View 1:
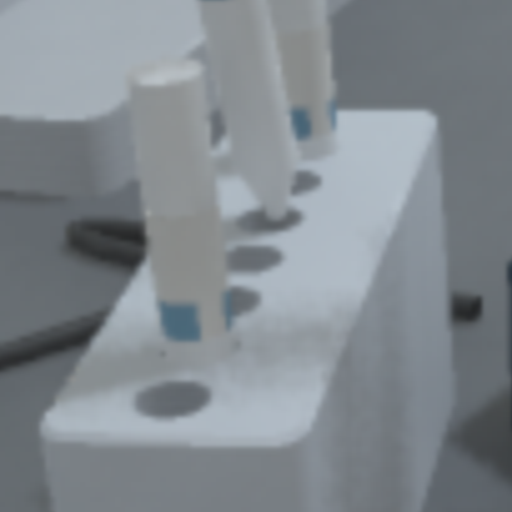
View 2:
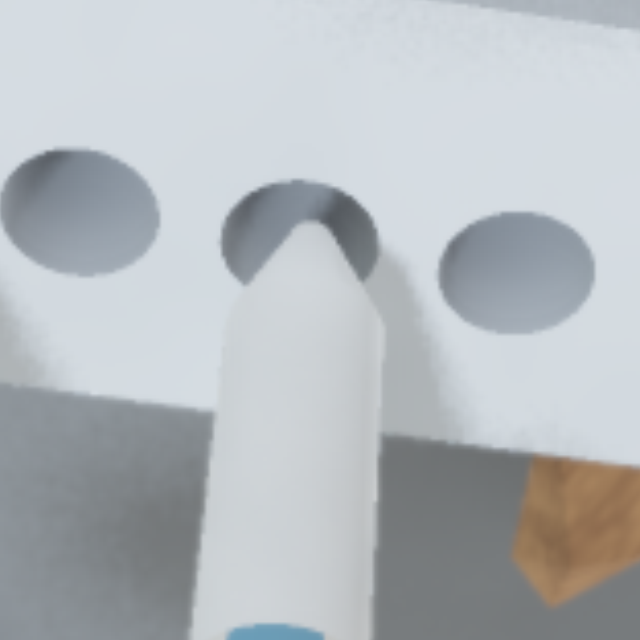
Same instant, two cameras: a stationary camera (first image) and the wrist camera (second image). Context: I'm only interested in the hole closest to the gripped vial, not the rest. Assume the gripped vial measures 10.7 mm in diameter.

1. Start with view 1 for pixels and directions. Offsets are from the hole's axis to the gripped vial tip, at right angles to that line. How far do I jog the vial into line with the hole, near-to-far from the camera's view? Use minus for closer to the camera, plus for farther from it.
+1 mm

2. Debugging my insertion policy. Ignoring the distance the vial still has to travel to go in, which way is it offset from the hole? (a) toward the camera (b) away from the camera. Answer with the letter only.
a

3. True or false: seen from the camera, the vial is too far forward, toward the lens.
True

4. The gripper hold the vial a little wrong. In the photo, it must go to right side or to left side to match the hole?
Left side

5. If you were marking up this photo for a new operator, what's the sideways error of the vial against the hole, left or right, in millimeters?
Right, 1 mm

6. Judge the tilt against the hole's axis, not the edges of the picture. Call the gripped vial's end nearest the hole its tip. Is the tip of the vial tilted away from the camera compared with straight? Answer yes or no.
no

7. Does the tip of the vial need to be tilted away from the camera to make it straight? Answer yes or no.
yes

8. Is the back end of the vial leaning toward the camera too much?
No

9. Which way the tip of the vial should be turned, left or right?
It should be turned to the left.

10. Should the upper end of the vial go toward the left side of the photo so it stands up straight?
No

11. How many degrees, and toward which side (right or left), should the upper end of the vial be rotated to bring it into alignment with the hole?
6° to the right
